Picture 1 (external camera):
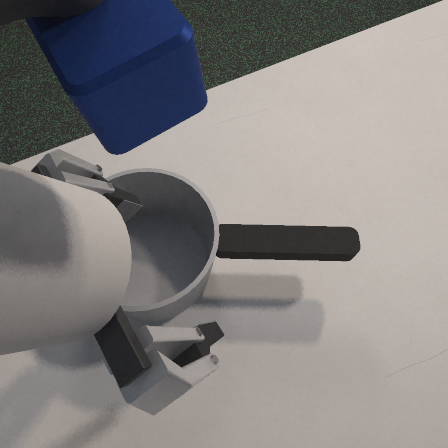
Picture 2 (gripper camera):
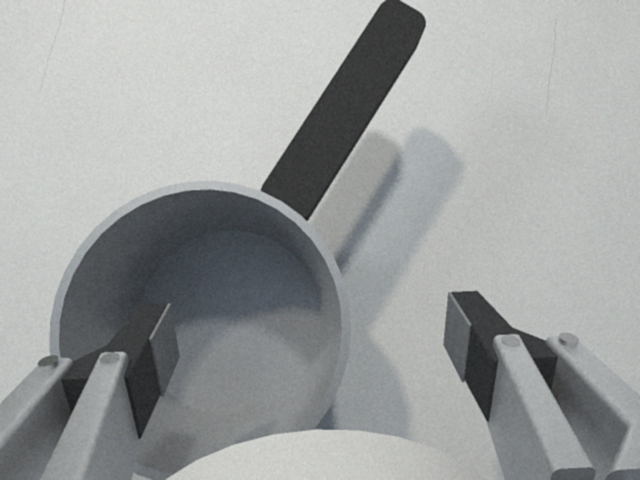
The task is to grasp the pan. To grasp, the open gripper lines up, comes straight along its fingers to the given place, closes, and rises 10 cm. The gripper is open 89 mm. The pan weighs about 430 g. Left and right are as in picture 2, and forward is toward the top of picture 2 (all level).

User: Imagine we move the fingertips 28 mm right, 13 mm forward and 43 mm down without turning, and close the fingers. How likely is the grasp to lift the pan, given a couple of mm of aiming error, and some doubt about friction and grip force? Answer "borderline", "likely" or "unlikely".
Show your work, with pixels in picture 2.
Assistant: Open fingertips: (271, 292) and (477, 283)
Their height above the table: 41 mm
Way in: clear.
The fingers overlap it by 30 mm from their tips.
Width at the pads: 6 mm
Once gripped, the pads press on it about 15° from head-on.
Weight: about 430 g
Center of mass: (229, 308)
The pads can hold that.
Answer: likely
